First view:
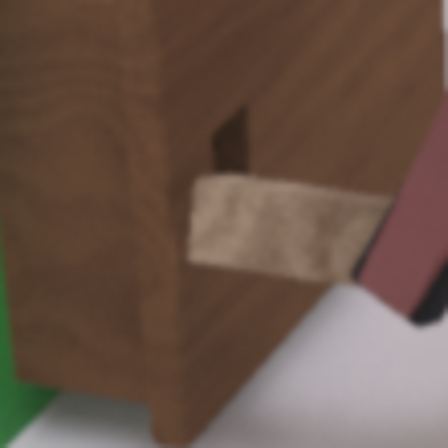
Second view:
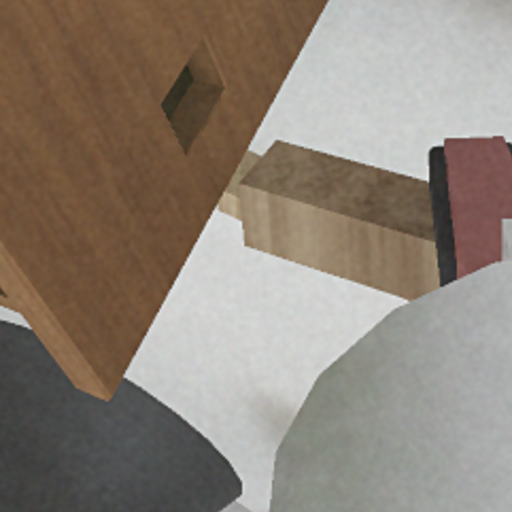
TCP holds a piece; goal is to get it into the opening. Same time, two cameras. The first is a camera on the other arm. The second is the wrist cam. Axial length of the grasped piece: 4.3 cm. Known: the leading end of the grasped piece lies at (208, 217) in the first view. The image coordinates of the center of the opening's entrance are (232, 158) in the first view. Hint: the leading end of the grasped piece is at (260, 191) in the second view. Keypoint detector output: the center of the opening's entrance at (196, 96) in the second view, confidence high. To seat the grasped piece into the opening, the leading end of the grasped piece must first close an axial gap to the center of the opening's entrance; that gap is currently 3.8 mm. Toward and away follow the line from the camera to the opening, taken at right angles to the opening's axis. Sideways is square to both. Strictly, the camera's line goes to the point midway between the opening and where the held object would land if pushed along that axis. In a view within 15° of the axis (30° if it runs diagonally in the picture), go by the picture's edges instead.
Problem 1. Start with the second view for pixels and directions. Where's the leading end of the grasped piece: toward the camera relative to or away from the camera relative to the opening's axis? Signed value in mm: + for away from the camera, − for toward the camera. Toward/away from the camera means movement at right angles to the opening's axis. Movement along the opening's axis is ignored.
12

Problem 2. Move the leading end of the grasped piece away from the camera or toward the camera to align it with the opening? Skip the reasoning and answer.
Toward

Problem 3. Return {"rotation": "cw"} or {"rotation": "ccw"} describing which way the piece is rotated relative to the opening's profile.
{"rotation": "cw"}

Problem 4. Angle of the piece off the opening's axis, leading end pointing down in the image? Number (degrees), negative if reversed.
0

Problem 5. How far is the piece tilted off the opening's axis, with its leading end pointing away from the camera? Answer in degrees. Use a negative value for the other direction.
0

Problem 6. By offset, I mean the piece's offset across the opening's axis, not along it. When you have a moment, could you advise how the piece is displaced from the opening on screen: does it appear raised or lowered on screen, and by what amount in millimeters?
Lowered, 7 mm

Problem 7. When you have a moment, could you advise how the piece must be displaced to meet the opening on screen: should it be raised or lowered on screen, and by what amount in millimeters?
Raised, 7 mm
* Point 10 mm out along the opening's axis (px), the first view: (324, 172)
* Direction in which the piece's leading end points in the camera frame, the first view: [-0.92, -0.20, 0.33]
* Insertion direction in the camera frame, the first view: [-0.92, -0.20, 0.33]
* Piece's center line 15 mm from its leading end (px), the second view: (390, 230)
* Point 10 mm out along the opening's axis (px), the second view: (283, 119)
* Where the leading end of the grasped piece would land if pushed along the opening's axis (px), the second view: (229, 182)
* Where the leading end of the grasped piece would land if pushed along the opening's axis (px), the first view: (172, 211)
